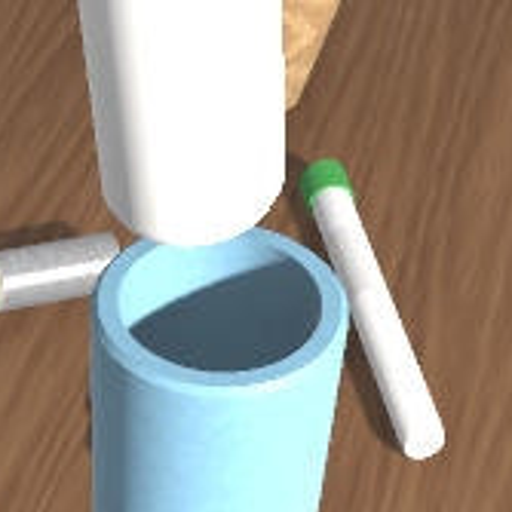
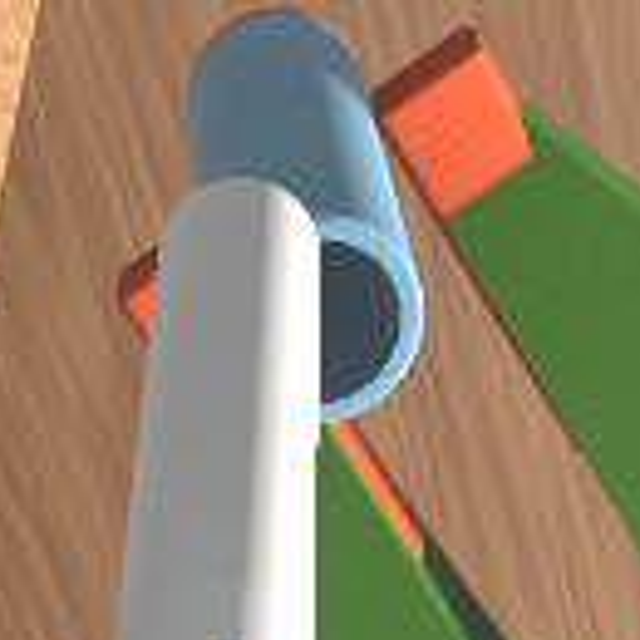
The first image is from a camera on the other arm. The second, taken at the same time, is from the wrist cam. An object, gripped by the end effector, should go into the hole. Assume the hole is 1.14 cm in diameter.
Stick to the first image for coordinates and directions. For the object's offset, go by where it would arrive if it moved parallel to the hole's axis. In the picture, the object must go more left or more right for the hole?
More right
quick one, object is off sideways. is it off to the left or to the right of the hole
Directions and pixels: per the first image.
to the left
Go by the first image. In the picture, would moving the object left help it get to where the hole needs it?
No
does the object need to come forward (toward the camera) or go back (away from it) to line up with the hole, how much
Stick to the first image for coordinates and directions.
forward, 7.7 mm
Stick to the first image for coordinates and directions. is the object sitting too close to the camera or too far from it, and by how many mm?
too far from the camera, 7.7 mm
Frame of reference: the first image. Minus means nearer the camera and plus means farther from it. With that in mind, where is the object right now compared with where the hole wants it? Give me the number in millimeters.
+7.7 mm
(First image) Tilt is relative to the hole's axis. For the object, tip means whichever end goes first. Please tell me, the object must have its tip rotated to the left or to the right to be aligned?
To the left.
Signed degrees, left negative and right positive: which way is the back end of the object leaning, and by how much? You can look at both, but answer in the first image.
-5.9°
